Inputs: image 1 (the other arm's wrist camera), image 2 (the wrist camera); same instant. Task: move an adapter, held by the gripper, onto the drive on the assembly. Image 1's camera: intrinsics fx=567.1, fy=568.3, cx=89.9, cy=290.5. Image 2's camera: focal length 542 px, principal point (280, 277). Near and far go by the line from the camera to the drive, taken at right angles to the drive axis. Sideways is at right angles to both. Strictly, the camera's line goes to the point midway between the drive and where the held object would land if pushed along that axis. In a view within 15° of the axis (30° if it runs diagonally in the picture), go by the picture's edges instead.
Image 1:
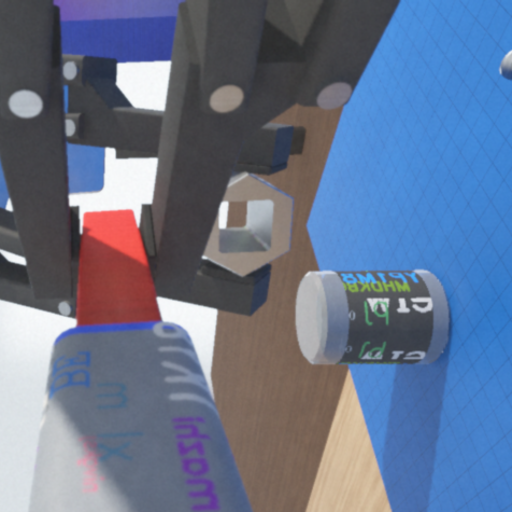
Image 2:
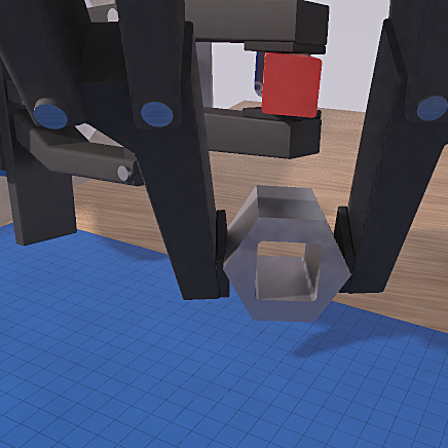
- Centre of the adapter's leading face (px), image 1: (245, 227)
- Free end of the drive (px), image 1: (109, 234)
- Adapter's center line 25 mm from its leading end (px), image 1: (225, 206)
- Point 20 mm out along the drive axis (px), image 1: (107, 214)
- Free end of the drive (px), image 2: (291, 86)
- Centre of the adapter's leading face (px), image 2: (280, 231)
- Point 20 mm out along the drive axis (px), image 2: (296, 94)
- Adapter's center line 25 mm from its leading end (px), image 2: (287, 271)
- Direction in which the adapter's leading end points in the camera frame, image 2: [-0.06, -0.41, 0.91]
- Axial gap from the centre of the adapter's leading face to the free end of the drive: 1.2 mm
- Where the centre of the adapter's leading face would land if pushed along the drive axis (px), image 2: (280, 230)
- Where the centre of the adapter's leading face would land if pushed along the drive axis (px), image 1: (246, 228)

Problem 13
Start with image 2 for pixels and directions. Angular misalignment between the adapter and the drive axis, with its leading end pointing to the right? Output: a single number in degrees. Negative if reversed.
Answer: -2

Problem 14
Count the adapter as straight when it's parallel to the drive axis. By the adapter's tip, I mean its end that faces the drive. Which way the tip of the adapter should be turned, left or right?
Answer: It should be turned to the right.

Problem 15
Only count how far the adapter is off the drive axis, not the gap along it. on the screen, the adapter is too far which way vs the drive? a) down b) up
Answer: a

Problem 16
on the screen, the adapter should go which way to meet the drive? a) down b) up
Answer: b
